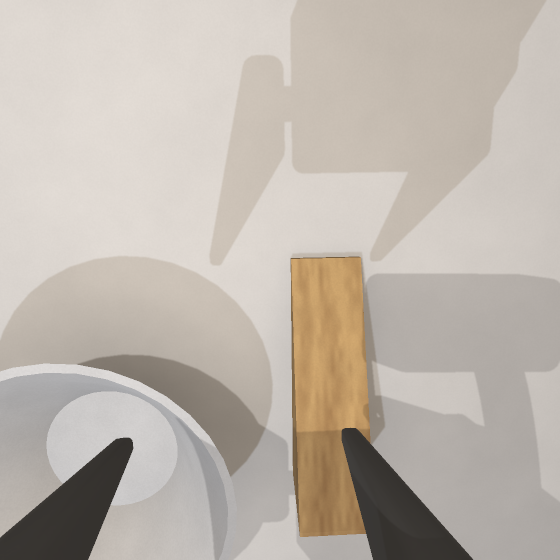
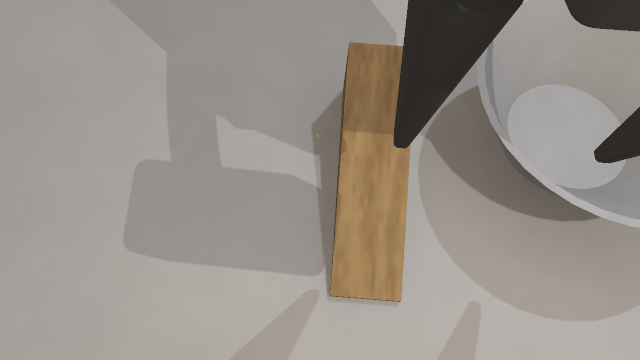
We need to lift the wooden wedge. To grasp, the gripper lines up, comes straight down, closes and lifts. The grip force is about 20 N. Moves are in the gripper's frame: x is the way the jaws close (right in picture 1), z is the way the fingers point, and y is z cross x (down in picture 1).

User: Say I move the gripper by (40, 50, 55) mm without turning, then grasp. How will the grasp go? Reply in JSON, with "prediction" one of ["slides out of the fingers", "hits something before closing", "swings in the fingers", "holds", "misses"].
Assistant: {"prediction": "holds"}

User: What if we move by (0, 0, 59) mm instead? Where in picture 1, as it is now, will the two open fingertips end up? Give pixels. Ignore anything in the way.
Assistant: (177, 363) and (315, 358)

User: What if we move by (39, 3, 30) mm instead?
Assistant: (260, 398) and (421, 391)

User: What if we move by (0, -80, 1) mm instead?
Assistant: (103, 176) and (344, 172)

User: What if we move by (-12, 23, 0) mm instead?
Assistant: (102, 510) and (304, 499)

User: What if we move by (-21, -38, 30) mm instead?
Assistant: (92, 303) and (269, 298)

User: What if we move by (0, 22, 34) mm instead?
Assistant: (166, 440) and (323, 433)
